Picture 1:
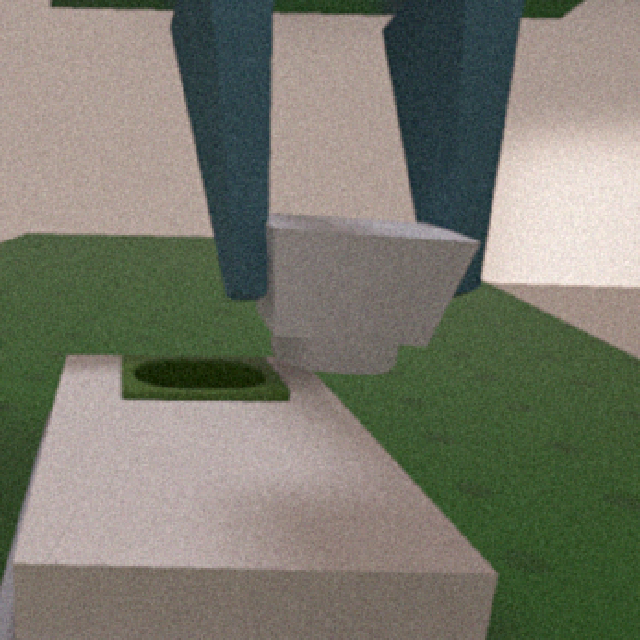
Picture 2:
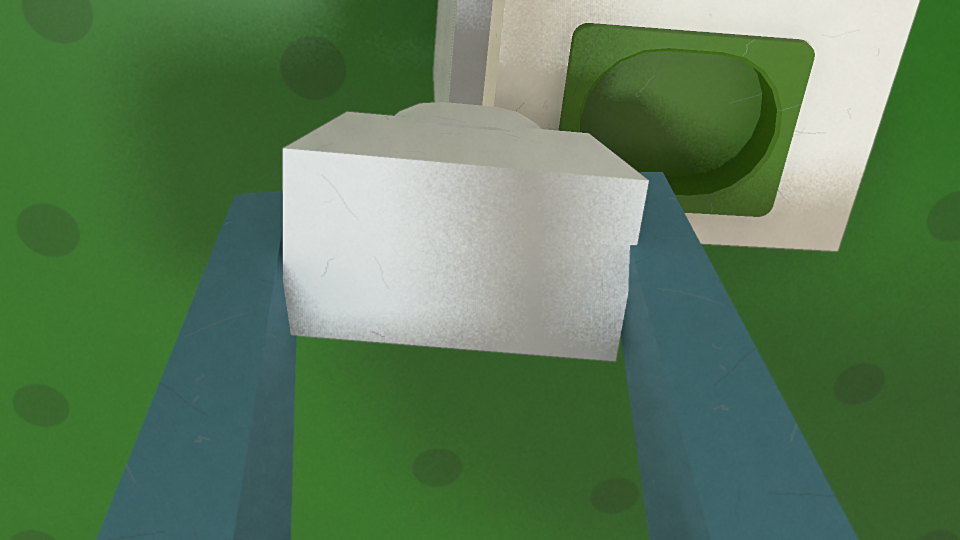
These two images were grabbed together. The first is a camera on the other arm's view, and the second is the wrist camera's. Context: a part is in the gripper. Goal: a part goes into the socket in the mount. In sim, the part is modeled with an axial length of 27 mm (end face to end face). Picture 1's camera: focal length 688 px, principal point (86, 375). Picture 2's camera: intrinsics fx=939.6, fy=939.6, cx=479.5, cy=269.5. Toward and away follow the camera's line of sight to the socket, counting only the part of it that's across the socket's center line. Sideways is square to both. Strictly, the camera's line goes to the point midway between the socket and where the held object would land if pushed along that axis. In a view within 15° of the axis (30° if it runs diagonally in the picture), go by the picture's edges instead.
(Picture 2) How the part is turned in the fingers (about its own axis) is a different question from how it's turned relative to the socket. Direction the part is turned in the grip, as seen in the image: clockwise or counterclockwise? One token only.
clockwise
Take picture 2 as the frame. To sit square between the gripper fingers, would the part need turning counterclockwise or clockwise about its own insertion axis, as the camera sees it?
Counterclockwise
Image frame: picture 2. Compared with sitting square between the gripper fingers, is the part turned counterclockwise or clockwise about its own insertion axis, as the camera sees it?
Clockwise
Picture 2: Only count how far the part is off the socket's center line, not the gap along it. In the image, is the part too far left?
Yes
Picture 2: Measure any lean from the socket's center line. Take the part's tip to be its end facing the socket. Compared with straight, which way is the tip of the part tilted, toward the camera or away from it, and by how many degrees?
Away from the camera, 5°
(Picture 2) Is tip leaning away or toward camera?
away
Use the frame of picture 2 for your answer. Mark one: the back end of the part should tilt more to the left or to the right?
right
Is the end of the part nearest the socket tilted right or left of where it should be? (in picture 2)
right
